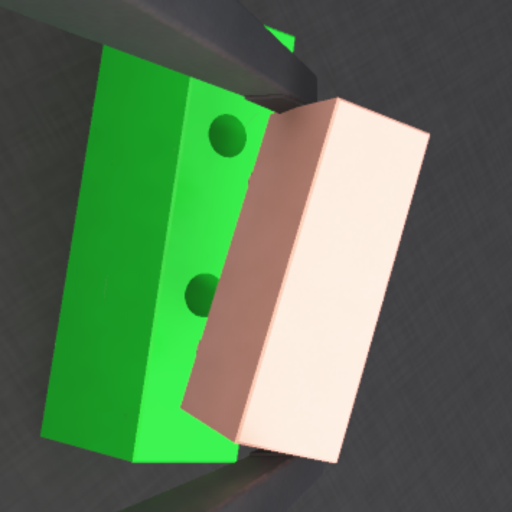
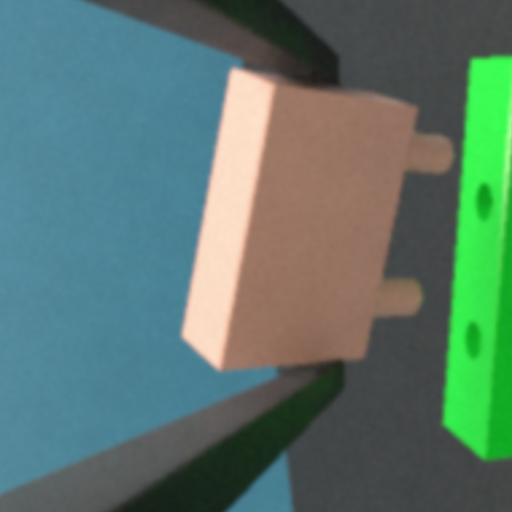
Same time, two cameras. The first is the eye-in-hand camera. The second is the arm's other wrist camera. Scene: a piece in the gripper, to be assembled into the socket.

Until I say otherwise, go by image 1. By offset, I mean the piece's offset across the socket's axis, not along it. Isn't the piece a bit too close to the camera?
Yes
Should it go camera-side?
No.
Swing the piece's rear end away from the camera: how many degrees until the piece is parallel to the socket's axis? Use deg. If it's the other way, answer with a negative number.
17
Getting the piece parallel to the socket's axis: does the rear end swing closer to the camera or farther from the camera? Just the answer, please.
farther
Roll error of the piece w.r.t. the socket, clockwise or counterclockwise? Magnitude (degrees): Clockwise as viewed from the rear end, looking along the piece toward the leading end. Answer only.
7° clockwise
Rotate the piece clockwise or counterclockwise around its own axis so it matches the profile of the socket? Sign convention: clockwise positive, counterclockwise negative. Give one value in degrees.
-7
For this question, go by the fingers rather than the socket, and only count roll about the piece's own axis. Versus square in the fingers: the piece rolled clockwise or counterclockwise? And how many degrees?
17° clockwise
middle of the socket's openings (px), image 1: (216, 214)
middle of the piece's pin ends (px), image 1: (242, 266)
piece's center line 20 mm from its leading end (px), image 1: (277, 271)
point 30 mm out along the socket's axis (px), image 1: (307, 211)
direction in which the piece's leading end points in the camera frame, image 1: [-0.53, -0.02, 0.85]
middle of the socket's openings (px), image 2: (478, 271)
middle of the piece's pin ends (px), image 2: (427, 226)
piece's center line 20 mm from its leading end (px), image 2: (352, 223)
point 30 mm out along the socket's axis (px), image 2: (354, 273)
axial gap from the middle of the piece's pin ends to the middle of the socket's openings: 14.5 mm
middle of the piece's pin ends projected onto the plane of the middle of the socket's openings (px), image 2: (485, 227)
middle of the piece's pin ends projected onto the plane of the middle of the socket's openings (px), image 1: (201, 265)
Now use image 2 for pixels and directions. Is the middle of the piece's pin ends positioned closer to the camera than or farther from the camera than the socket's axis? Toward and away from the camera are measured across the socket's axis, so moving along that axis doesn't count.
closer
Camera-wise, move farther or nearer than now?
Farther
